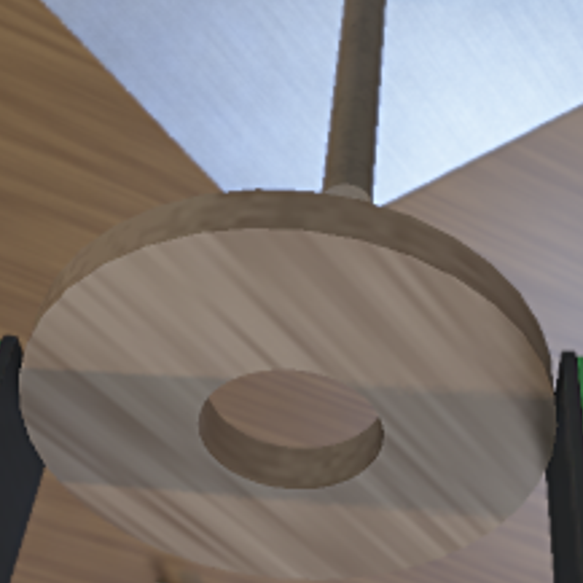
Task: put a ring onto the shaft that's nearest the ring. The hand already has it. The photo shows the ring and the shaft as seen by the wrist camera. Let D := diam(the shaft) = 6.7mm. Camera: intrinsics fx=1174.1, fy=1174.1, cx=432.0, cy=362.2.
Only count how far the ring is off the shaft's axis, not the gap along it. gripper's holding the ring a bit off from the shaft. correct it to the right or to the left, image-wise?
to the right

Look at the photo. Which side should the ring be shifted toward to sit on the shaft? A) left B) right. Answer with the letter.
B

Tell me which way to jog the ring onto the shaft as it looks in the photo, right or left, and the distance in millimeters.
Right, 3.3 millimeters

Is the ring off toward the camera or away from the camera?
toward the camera

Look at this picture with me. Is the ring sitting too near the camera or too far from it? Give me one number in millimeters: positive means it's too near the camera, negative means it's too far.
+9.4 mm

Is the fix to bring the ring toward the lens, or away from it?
Away from the lens, 9.4 mm.
